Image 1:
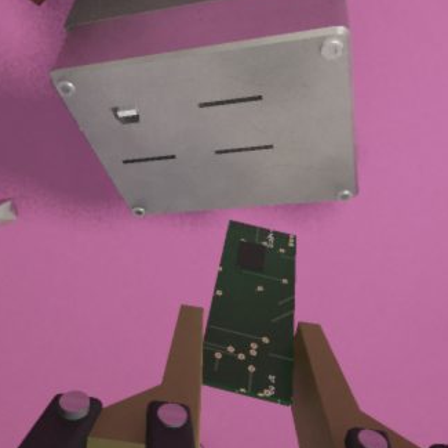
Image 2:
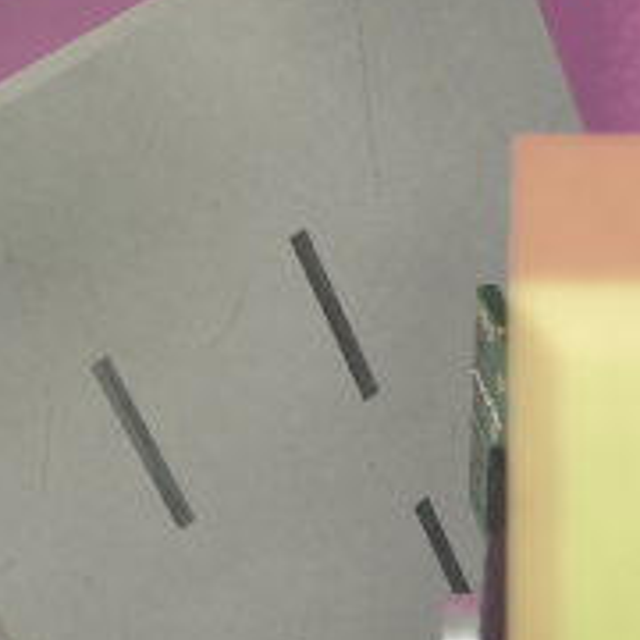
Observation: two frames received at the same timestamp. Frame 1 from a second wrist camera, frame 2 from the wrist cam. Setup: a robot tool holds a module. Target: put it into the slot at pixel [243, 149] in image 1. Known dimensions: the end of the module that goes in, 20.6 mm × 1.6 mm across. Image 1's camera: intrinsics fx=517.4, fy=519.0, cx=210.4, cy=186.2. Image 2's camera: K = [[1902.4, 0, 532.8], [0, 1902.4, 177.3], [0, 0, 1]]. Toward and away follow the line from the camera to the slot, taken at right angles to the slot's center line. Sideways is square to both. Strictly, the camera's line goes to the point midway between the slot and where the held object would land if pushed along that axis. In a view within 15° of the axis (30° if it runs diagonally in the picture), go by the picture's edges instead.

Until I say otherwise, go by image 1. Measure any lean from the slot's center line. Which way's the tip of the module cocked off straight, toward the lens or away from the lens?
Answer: Away

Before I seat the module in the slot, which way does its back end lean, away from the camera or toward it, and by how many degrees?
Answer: Toward the camera, by 20 degrees.

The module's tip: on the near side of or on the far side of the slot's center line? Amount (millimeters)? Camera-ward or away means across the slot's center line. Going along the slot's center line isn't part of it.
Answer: 4 mm to the near side

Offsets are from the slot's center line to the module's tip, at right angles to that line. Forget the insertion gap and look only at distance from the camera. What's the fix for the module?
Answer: Move it away from the camera.

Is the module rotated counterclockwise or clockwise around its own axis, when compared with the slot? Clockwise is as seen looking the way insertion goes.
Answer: Clockwise

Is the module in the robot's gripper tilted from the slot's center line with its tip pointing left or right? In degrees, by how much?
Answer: 3° right

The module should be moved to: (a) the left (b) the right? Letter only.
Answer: a
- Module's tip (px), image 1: (262, 229)
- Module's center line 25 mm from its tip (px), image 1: (255, 285)
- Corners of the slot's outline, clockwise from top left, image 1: (214, 150), (272, 144), (273, 148), (215, 154)
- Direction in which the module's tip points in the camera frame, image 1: [0.15, -0.52, 0.84]
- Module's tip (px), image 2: (481, 394)
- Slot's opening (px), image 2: (335, 317)
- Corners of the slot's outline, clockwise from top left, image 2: (288, 238), (305, 227), (380, 391), (364, 402)
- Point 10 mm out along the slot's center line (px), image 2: (385, 349)
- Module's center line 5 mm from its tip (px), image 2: (495, 426)
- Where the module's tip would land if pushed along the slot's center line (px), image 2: (284, 266)
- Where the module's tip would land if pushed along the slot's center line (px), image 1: (265, 142)

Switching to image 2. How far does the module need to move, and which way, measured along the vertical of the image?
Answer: 1 mm toward the bottom

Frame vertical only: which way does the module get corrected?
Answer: Toward the bottom
